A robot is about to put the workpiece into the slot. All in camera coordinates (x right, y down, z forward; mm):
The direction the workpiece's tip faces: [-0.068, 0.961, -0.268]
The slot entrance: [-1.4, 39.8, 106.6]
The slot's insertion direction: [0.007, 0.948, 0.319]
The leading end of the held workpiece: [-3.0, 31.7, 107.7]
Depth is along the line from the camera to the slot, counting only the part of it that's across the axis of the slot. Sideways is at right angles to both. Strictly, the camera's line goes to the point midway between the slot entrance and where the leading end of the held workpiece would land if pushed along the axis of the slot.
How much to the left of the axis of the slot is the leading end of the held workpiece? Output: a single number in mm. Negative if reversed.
1
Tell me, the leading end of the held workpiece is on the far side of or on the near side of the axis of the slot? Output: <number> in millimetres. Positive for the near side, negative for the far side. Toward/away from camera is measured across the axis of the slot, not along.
-4
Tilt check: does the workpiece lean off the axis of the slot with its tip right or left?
left
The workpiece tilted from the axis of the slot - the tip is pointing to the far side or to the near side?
near side
